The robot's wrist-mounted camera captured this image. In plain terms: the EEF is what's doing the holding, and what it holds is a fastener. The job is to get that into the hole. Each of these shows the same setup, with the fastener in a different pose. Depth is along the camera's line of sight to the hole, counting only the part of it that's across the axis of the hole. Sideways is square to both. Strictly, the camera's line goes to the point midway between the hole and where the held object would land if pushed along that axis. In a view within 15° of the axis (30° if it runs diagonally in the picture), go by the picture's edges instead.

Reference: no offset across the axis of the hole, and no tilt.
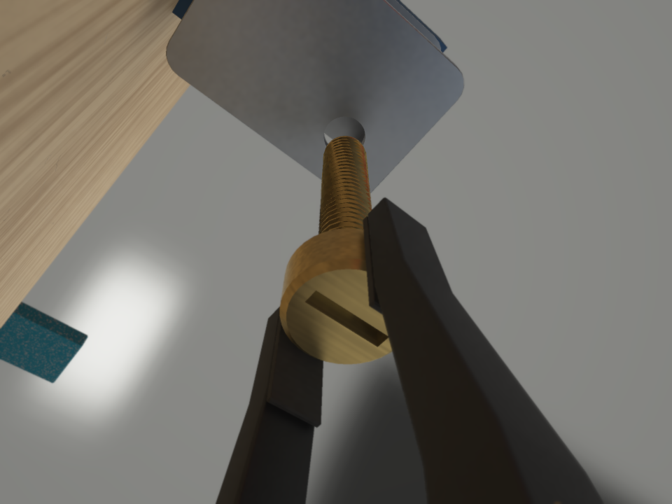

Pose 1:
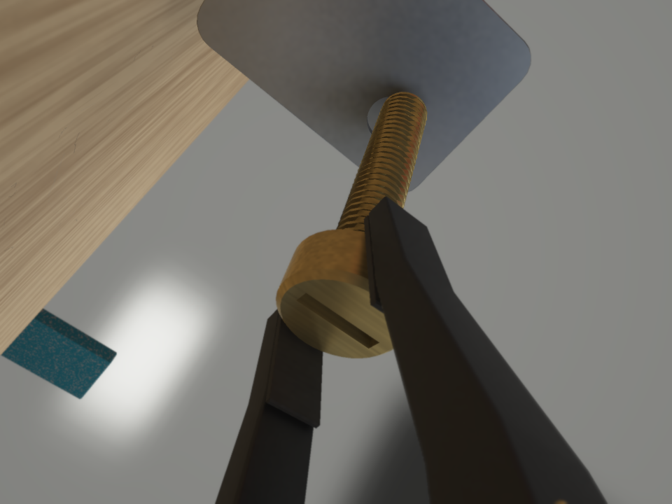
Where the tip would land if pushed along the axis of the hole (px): [404, 109]
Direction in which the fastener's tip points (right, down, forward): [0.25, -0.69, 0.68]

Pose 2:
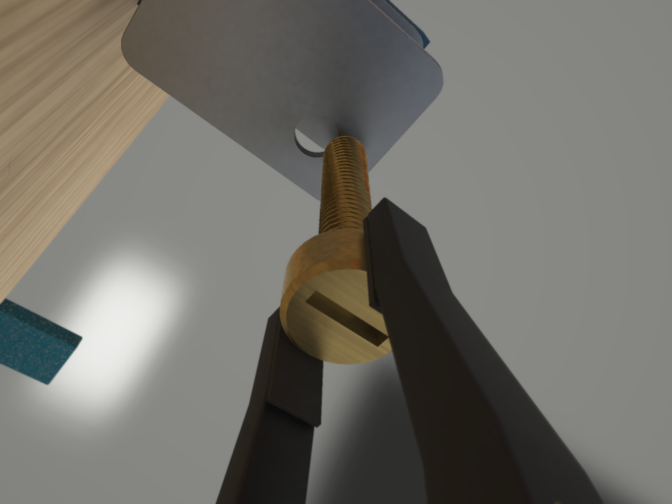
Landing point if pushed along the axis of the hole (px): [344, 150]
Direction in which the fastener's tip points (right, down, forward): [0.01, -0.54, 0.84]

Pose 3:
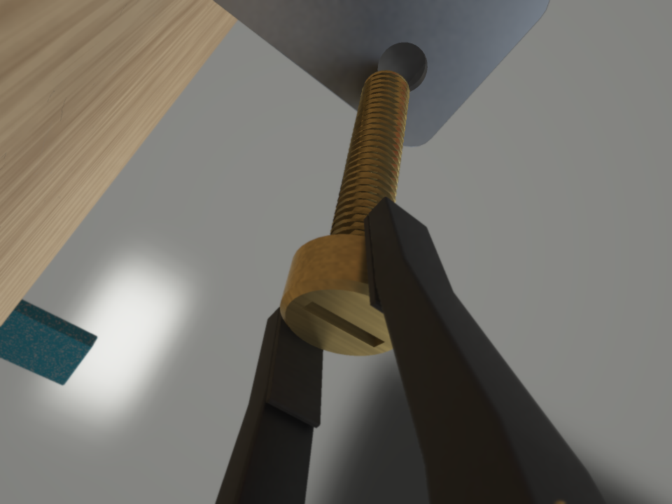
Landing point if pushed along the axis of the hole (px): [385, 87]
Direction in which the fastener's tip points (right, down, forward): [0.16, -0.76, 0.63]

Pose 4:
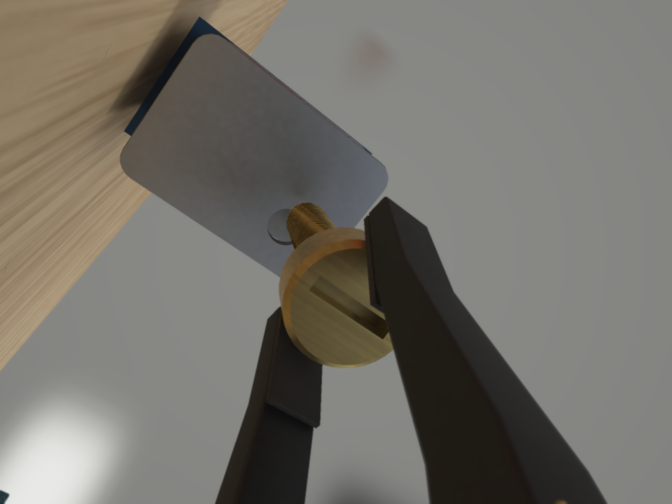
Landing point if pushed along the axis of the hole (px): [302, 205]
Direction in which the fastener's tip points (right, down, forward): [-0.16, -0.26, 0.95]

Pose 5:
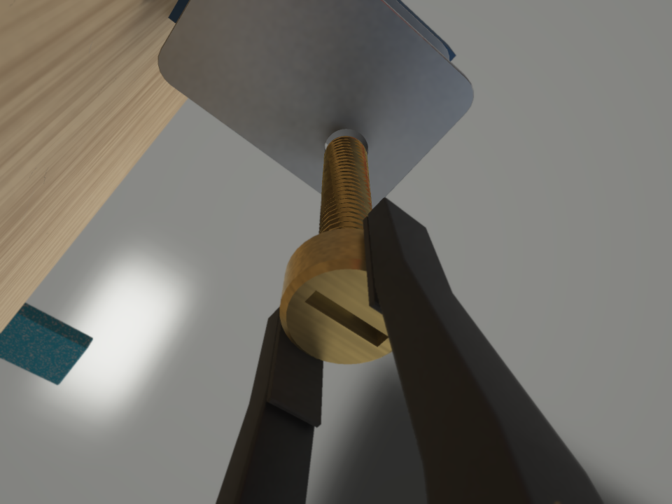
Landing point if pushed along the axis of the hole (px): [345, 150]
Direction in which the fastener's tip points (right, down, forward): [0.01, -0.54, 0.84]

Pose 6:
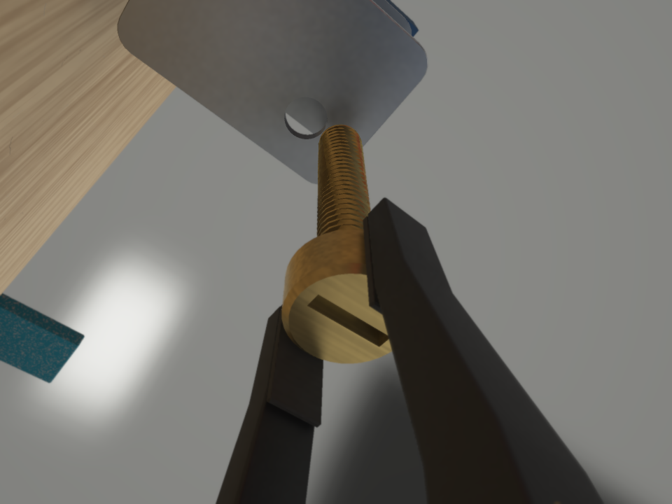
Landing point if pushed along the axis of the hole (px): [340, 129]
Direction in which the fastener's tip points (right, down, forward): [-0.02, -0.59, 0.81]

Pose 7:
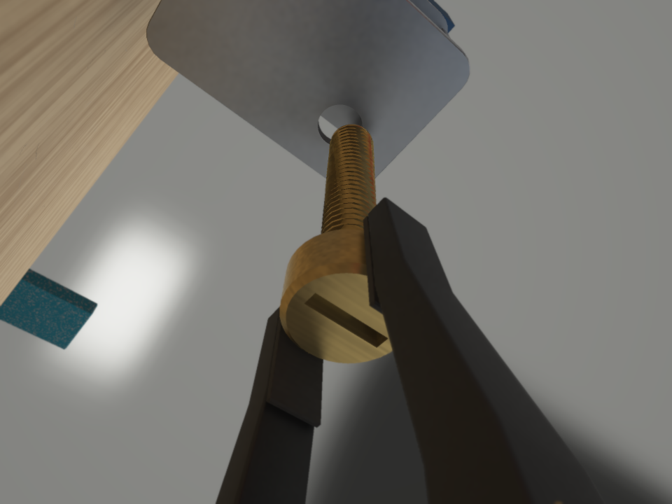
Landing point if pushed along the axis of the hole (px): [351, 135]
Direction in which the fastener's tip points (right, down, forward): [0.03, -0.59, 0.81]
